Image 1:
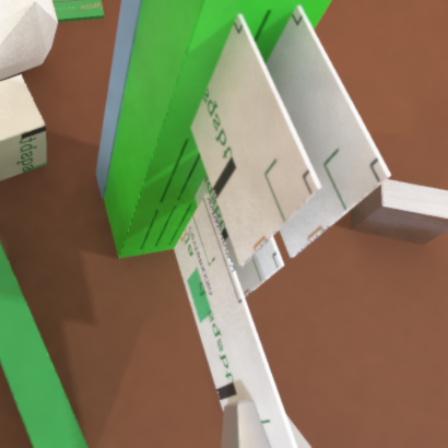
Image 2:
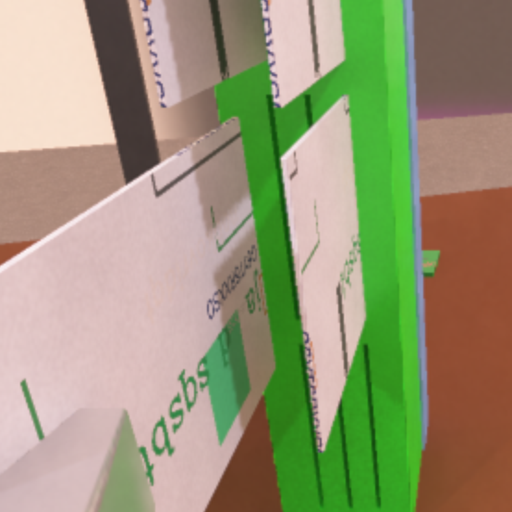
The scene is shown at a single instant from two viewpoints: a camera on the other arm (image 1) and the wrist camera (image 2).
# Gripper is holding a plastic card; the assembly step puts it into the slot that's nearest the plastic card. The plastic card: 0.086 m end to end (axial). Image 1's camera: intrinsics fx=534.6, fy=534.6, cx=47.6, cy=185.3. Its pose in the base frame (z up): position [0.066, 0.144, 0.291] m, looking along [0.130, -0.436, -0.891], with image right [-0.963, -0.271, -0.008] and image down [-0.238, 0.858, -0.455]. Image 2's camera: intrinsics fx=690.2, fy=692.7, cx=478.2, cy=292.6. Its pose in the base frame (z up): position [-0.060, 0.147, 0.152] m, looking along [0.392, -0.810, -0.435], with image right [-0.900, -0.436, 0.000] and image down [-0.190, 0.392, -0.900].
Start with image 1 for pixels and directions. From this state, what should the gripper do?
It's lined up and straight, so slide it straight in.
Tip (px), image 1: (188, 223)
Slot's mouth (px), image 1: (172, 174)
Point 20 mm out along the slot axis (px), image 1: (187, 218)
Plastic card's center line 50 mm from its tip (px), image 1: (231, 354)
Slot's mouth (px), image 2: (284, 215)
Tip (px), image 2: (256, 252)
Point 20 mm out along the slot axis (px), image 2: (260, 248)
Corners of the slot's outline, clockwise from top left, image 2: (266, 99), (272, 99), (300, 315), (295, 315)
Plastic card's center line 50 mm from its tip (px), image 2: (150, 391)
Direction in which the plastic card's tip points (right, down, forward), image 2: [0.00, -0.43, 0.90]
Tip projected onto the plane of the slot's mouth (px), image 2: (284, 215)
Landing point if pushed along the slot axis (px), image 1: (172, 174)
